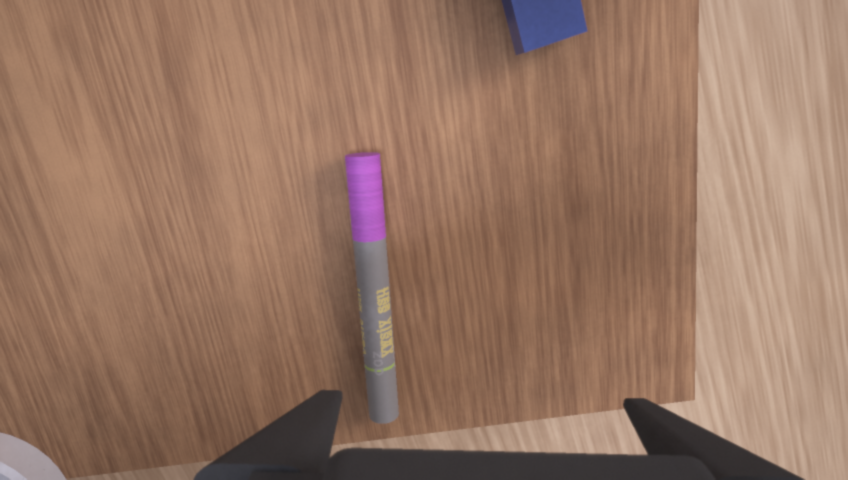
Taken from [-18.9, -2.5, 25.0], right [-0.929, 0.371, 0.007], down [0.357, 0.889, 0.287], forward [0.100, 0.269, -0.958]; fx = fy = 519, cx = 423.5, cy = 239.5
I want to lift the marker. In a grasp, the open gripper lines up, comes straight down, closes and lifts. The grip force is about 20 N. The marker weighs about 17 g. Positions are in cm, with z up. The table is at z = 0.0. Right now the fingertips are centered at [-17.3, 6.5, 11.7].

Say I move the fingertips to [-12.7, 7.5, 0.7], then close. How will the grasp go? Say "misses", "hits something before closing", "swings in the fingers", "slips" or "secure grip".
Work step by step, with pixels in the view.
Open fingertips: [299, 317] and [461, 321]
Their height above the table: 0.7 cm
Way in: clear.
The fingers overlap it by 0.9 cm from their tips.
Width at the pads: 1.5 cm
Once gripped, the pads press on it about 5° from head-on.
Weight: about 17 g
Center of mass: [374, 293], 1.5 cm horizontally from the middle of where it's gripped
The pads can hold that.
Answer: secure grip
